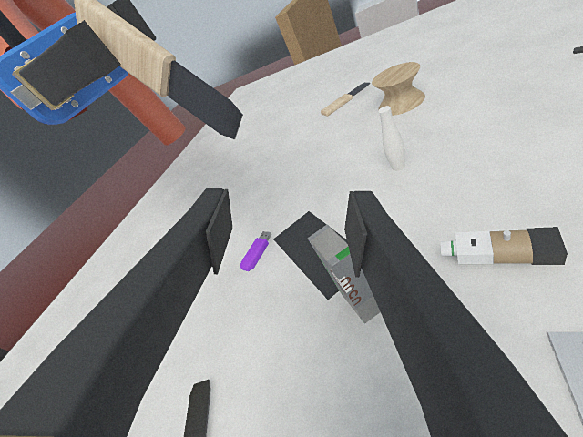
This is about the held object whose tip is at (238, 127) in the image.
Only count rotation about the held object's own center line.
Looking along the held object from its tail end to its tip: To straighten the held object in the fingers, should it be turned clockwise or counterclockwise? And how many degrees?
Clockwise, 24°
